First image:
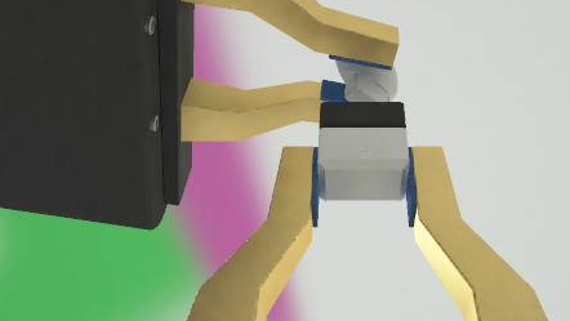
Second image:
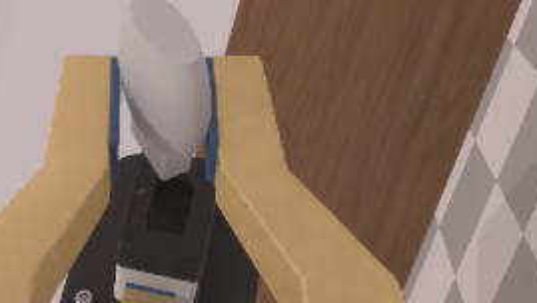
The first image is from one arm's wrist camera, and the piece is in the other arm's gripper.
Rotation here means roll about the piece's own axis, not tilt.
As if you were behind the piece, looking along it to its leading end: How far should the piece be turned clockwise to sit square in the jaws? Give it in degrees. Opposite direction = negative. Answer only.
27
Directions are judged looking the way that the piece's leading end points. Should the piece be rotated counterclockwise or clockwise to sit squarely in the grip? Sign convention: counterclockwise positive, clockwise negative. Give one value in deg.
-27
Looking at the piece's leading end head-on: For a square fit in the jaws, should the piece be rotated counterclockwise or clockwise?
Counterclockwise
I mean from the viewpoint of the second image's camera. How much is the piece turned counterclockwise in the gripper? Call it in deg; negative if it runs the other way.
27
